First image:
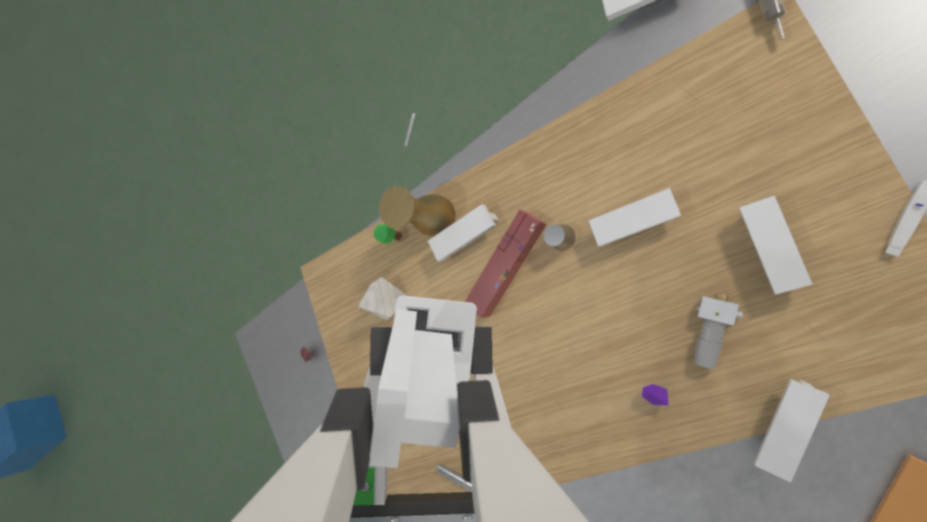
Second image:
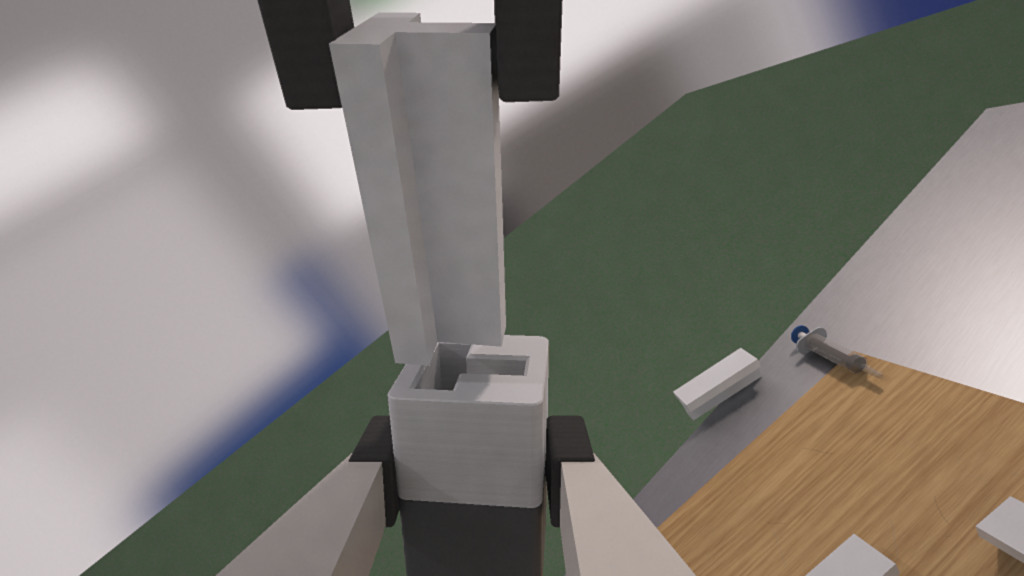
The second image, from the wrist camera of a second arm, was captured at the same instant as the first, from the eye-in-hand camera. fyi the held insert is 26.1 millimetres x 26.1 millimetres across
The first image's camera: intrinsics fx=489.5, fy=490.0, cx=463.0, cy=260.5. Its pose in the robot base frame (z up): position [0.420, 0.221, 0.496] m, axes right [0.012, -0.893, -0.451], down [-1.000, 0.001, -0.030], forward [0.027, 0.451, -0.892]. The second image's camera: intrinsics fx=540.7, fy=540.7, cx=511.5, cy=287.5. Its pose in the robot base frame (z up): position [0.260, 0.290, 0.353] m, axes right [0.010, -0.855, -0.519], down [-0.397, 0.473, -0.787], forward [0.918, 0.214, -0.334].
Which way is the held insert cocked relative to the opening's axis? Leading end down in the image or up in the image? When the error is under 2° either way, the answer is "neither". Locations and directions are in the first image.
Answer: Up

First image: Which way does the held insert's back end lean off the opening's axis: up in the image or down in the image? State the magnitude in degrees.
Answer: 17° down

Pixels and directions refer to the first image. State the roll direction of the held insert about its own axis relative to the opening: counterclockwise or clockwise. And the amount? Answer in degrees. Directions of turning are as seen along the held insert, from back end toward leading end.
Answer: 2° clockwise

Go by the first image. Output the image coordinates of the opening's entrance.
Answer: (432, 339)

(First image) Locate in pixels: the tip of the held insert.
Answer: (422, 339)

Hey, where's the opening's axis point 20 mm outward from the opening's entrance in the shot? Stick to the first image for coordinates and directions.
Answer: (433, 343)

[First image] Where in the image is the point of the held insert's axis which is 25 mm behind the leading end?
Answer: (420, 362)

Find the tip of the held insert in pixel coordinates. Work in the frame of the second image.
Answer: (456, 332)

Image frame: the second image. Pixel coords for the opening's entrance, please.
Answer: (475, 363)

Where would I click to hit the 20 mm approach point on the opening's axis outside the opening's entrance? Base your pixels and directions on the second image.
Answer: (472, 295)

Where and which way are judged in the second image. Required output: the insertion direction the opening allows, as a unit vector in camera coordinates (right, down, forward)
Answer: [0.01, 0.94, 0.34]

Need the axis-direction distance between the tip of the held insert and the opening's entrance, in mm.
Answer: 9

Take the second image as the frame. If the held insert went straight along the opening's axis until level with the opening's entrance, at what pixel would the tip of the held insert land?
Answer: (457, 362)

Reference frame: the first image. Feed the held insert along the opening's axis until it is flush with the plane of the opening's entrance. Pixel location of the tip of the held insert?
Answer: (422, 338)

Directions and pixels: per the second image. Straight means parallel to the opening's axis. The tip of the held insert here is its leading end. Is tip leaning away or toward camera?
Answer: away

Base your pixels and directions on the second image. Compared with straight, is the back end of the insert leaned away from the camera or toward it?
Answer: Toward the camera
